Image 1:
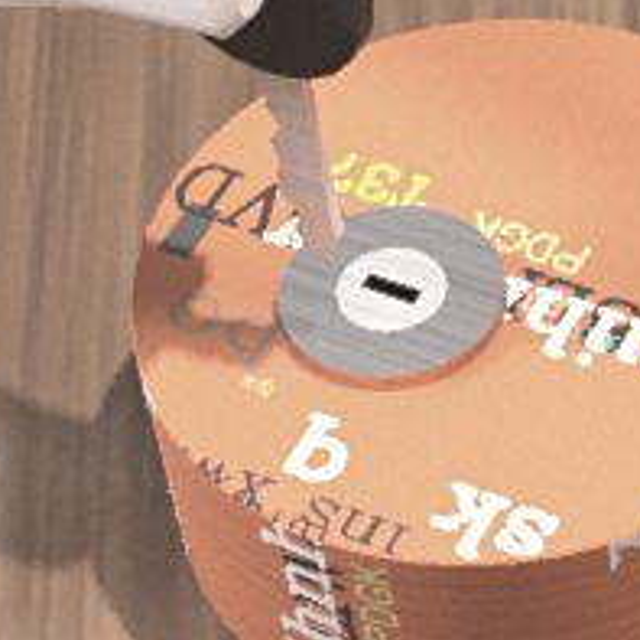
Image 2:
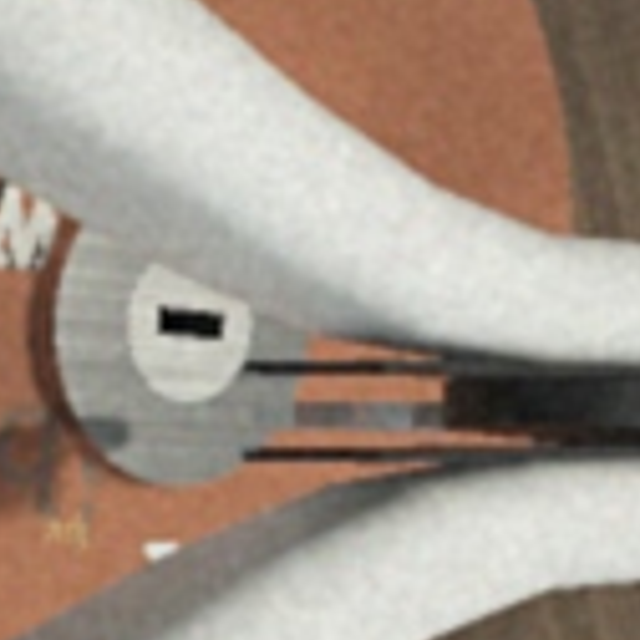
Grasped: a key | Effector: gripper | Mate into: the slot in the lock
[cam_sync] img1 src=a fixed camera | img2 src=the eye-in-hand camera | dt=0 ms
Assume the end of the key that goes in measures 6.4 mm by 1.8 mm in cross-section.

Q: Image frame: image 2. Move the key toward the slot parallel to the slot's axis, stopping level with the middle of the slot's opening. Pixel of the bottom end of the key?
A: (148, 406)

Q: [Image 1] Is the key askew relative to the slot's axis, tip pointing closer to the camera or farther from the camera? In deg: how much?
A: 5° closer

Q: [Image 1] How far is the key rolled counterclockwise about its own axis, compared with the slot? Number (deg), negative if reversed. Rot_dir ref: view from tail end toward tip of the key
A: -2

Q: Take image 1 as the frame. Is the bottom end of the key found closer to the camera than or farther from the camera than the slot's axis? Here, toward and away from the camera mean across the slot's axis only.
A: Closer

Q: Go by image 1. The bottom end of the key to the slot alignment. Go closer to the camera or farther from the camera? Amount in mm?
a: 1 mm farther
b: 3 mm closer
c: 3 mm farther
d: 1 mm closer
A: c

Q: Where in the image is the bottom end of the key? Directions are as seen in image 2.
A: (256, 416)

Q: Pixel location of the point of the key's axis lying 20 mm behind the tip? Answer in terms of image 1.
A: (288, 109)

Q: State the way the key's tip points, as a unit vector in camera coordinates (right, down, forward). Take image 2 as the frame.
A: [-0.79, 0.00, 0.61]

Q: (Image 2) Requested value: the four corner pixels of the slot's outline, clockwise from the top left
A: (158, 305), (225, 312), (222, 341), (155, 334)

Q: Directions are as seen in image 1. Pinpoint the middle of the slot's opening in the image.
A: (391, 289)

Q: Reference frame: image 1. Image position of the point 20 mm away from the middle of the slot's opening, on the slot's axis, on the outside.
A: (369, 166)

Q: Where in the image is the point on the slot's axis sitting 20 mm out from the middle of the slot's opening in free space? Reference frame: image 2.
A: (376, 335)

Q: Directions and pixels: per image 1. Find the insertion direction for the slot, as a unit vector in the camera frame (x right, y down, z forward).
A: [0.01, 0.60, 0.80]

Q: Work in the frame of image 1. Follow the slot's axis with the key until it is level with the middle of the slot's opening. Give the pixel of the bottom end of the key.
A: (334, 321)

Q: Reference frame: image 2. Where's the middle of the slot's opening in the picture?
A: (191, 323)

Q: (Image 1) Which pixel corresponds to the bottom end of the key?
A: (320, 248)

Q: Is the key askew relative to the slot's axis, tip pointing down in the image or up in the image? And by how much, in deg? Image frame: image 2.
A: 4° down

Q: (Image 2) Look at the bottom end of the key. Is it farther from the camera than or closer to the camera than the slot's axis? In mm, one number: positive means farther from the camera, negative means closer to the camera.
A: -4
